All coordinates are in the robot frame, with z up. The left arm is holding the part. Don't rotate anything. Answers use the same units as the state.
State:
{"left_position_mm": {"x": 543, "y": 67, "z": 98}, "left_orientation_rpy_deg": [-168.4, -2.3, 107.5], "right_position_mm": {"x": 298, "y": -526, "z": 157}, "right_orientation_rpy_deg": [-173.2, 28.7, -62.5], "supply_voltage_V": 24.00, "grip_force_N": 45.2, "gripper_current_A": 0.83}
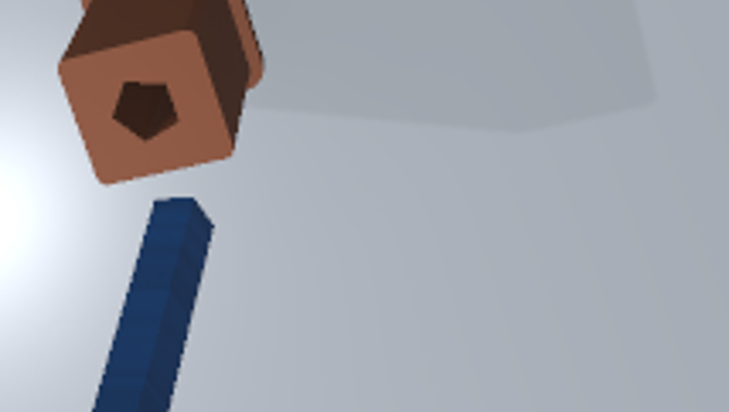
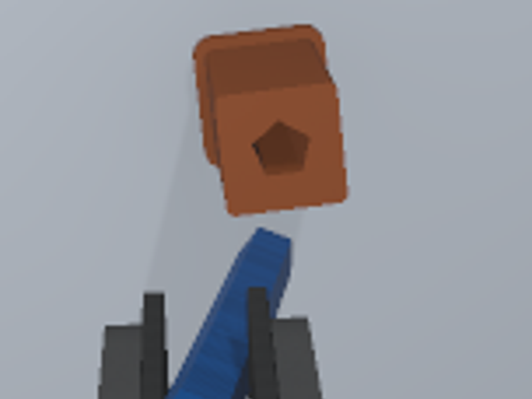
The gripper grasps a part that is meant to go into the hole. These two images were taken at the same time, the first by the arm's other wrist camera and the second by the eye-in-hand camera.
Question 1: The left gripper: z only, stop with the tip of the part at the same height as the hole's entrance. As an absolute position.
{"x": 543, "y": 67, "z": 73}

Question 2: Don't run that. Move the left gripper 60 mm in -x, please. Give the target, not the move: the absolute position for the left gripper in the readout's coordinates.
{"x": 483, "y": 67, "z": 98}
